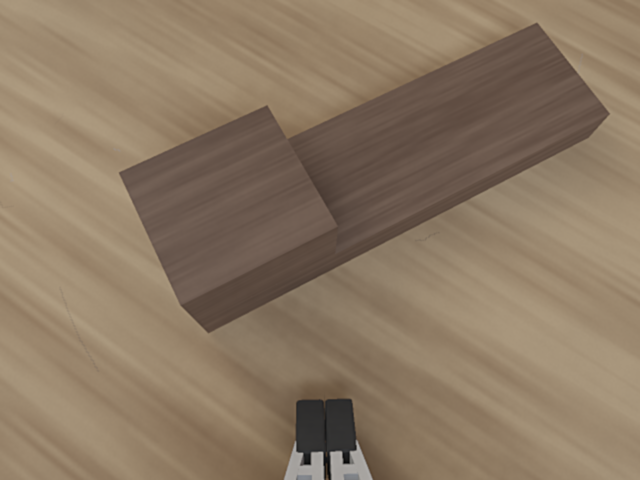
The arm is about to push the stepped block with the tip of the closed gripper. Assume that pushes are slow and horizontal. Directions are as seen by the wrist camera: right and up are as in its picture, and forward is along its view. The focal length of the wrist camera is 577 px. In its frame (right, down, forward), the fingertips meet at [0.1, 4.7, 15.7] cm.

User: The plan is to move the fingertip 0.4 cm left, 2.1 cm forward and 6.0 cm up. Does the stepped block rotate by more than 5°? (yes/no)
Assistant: yes
